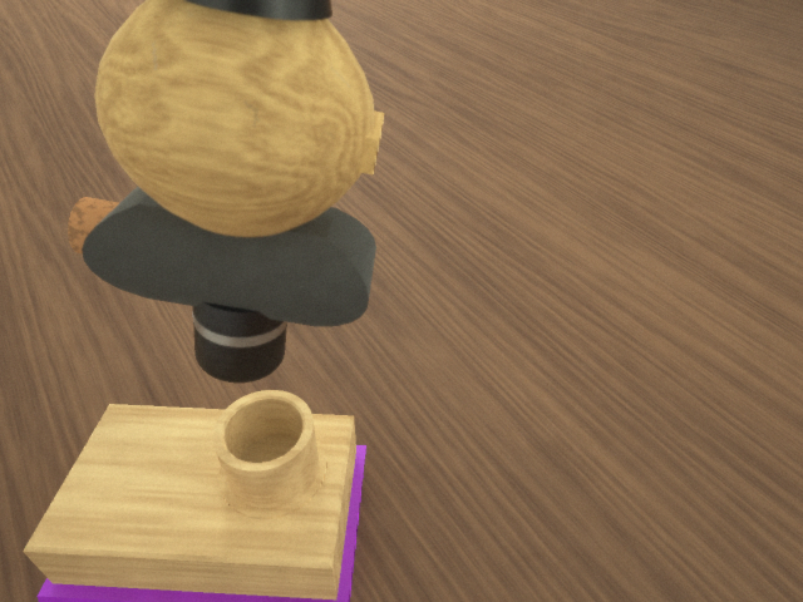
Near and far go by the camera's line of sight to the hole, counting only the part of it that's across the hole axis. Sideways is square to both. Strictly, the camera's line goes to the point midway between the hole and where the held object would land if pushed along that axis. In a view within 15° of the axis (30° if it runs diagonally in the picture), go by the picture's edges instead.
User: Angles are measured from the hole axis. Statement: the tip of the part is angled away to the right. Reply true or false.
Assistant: false
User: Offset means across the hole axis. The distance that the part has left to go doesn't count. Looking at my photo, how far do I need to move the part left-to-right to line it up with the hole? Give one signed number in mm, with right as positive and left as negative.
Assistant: +1.0 mm
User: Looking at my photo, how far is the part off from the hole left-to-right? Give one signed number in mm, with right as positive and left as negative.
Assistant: -1.0 mm
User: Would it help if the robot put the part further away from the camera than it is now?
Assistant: No
